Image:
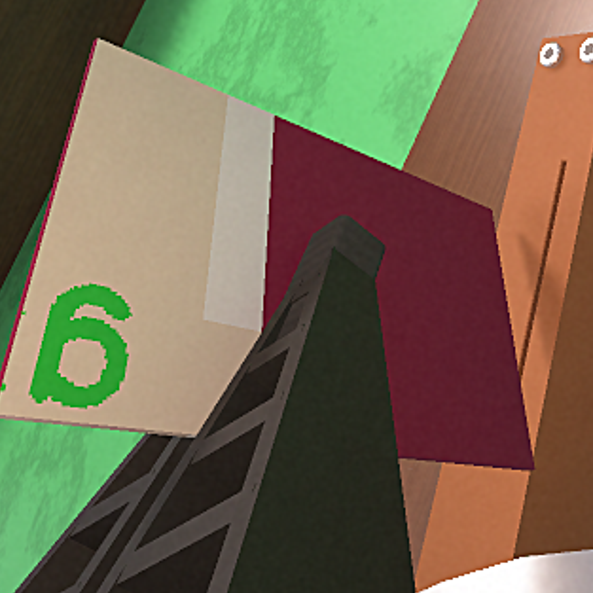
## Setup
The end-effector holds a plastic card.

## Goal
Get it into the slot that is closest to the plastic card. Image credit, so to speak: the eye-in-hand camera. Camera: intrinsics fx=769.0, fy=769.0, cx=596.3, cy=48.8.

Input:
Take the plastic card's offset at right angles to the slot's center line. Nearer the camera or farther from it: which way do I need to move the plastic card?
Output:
Farther from it.

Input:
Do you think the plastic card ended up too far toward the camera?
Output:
Yes

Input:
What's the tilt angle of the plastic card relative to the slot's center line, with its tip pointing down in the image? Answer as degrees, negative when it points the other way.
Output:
2

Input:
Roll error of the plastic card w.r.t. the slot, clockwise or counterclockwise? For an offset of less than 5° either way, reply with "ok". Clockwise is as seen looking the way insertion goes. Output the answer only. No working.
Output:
counterclockwise
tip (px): [510, 325]
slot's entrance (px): [537, 285]
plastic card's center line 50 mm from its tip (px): [297, 263]
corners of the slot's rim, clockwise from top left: [560, 166], [565, 166], [511, 420], [507, 419]
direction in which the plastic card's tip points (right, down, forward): [0.59, 0.44, 0.68]
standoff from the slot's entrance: 0.6 cm
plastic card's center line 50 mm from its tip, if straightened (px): [293, 276]
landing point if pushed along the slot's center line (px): [530, 330]
